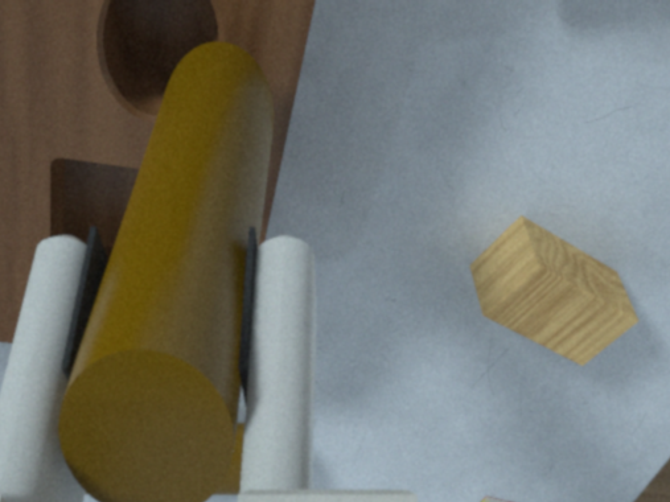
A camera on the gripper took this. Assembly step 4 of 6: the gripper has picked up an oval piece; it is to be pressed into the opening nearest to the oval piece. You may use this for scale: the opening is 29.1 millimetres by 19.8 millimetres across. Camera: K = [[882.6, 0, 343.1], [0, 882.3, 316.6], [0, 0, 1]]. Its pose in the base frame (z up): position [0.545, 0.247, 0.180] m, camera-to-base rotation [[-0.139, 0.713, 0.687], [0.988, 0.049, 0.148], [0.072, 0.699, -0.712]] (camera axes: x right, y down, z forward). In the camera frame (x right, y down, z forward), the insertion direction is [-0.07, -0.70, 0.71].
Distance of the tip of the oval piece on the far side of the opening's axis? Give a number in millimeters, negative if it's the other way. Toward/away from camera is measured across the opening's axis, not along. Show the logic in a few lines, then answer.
Tip at (218, 119), opening at (160, 46)
Gap along the axis ≈ 9.1 mm
Pushed straight in, it lands at (219, 92)
Its miss has a component of 36.0 px away from the camera
Scale that way ≈ 5.07 px/mm
Offset = 36.0 / 5.07 = 7.1 mm
Answer: 7.1

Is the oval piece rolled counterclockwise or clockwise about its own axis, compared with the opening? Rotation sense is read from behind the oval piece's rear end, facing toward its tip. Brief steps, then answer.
Across its tip, its midline runs from (163, 111) to (272, 127)
Matched to the opening, that would run from (163, 108) to (272, 130)
So it's rolled about 3° counterclockwise
Answer: Counterclockwise

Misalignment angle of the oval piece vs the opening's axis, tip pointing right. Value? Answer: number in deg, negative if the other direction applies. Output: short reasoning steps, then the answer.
Tip at (218, 119)
50 mm back along its center line: (177, 303)
If it were straight, that would be at (207, 320)
The difference has a component of 32.0 px left
At about 7.64 px/mm, that's 32.0 / 7.64 = 4.2 mm
Its rear end leans asin(4.2 / 50) = 5° that way, so its tip points right
Answer: 5

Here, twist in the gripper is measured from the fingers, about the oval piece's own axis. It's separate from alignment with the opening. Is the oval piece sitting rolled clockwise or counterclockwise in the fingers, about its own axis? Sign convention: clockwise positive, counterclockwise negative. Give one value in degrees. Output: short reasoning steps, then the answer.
Across its tip, its midline runs from (163, 111) to (272, 127)
Square in the fingers, that would run from (163, 119) to (273, 119)
So it's rolled about 10° clockwise
Answer: 10

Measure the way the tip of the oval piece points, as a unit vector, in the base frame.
[0.05, 0.08, -1.00]

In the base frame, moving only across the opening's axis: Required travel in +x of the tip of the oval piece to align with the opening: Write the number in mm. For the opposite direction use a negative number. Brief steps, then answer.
Move right ≈ -11.1 mm, along [0.07, 1.00, 0.00]
Move away from the camera ≈ -7.1 mm, along [1.00, -0.07, 0.00]
x: -11.1 × 0.07 + -7.1 × 1.0 = -7.9 mm
Answer: -7.9

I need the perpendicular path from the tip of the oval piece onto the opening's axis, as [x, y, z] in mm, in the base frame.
[-7.9, -10.5, 0.0]

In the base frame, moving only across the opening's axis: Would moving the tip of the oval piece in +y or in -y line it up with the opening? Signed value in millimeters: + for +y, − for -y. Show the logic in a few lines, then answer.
Move right ≈ -11.1 mm, along [0.07, 1.00, 0.00]
Move away from the camera ≈ -7.1 mm, along [1.00, -0.07, 0.00]
y: -11.1 × 1.0 + -7.1 × -0.07 = -10.6 mm
Answer: -10.6

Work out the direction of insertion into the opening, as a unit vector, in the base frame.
[0.00, 0.00, -1.00]

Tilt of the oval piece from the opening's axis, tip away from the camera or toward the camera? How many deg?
Away, 3 degrees

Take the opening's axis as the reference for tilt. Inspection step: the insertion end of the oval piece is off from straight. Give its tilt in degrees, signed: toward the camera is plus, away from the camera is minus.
-3°

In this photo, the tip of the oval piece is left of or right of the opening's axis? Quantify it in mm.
Right, 11.1 mm

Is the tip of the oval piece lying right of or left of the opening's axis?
Right

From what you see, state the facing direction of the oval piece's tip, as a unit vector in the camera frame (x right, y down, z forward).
[0.00, -0.65, 0.76]
